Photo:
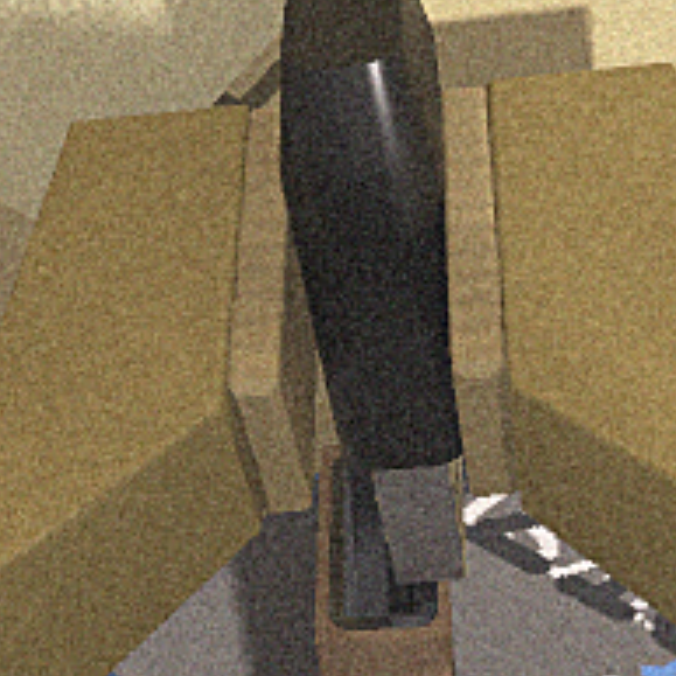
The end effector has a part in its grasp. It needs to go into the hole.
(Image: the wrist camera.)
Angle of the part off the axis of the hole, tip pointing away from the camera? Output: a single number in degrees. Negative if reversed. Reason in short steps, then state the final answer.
If it were straight, the part would be seen about 39° from end-on
It's seen about 39° from end-on
Its tail end leans 39 - 39 = 0°
Answer: 0

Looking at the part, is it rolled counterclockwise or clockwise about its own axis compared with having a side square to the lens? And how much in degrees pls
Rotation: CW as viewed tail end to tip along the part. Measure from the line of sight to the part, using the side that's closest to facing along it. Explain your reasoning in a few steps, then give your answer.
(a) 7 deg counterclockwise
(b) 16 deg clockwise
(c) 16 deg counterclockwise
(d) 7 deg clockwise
Across its tip, its midline runs from [394, 508] to [464, 503]
Square to the camera, that would run from [394, 512] to [464, 500]
So it's rolled about 7° clockwise
Answer: d

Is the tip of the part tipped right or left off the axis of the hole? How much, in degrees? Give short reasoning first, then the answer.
Tip at [429, 506]
30 mm back along its center line: [365, 134]
If it were straight, that would be at [410, 128]
The difference has a component of 44.6 px left
At about 19.57 px/mm, that's 44.6 / 19.57 = 2.3 mm
Its tail end leans asin(2.3 / 30) = 4° that way, so its tip points right
Answer: Right, 4 deg

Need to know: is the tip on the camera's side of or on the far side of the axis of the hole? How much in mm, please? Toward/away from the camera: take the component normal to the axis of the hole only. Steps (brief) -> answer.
Tip at [429, 506], hole at [382, 535]
Gap along the axis ≈ 1.6 mm
Pushed straight in, it lands at [430, 521]
Its miss has a component of 10.6 px away from the camera
Scale that way ≈ 12.38 px/mm
Offset = 10.6 / 12.38 = 0.9 mm
Answer: Far side, 0.9 mm

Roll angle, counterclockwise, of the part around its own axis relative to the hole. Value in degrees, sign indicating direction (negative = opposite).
-1

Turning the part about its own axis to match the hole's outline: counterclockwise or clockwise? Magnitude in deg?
Counterclockwise, 1 deg
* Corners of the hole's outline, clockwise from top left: [345, 463], [417, 460], [422, 614], [343, 617]
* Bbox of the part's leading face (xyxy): [394, 432, 467, 586]
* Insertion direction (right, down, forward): [0.05, 0.76, 0.65]
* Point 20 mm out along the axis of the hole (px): [363, 308]
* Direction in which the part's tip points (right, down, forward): [0.13, 0.75, 0.65]
